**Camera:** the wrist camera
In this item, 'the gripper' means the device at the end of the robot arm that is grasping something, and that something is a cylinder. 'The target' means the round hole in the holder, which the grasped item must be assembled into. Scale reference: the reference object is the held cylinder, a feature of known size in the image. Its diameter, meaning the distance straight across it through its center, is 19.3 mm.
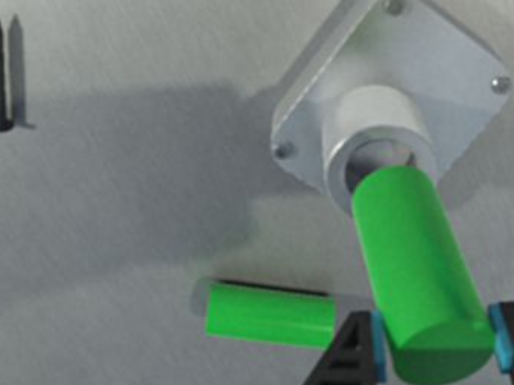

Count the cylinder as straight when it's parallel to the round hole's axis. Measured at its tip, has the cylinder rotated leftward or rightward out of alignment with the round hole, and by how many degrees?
Leftward, 4°
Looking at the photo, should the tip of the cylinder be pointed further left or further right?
It should be pointed further right.
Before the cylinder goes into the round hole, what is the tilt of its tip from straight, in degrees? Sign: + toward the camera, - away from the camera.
+8°
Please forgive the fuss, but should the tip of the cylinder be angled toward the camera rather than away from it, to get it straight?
No
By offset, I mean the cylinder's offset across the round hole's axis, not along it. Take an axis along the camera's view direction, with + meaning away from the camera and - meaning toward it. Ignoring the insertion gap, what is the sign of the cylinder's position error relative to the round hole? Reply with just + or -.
-
